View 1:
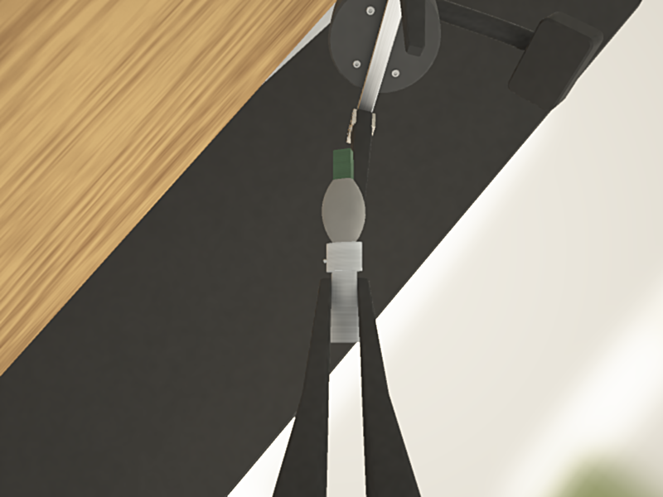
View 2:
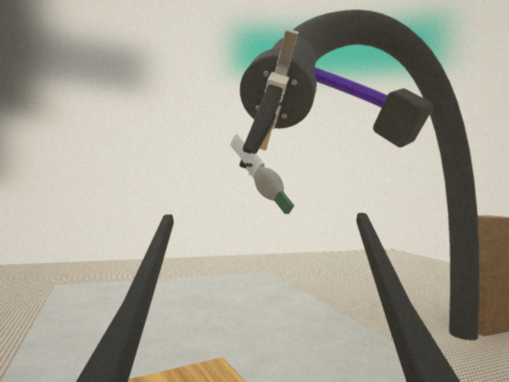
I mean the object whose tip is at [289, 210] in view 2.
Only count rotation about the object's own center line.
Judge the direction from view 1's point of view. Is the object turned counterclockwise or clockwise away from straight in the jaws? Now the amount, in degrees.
Counterclockwise, 16°
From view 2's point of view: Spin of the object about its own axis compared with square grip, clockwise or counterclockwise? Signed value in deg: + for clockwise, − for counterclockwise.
16
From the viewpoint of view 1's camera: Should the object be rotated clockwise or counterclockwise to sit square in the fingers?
Clockwise
